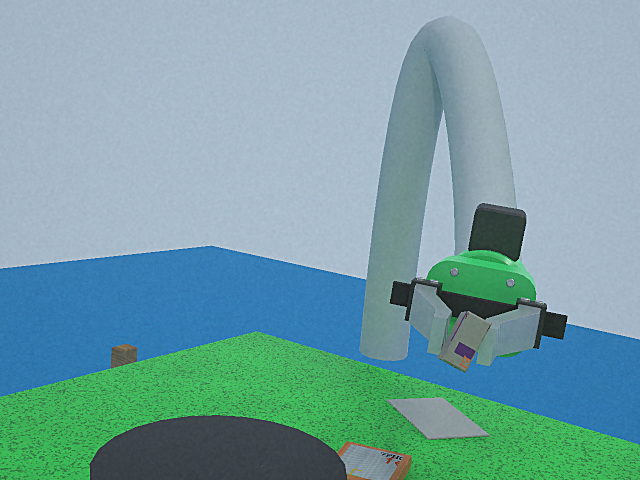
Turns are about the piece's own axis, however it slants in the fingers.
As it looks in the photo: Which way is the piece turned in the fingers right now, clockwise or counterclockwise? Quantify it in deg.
Clockwise, 17°
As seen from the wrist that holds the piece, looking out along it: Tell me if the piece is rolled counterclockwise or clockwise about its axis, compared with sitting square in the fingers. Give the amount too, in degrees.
Counterclockwise, 17°
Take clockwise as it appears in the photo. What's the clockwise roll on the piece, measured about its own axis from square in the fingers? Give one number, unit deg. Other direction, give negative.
+17
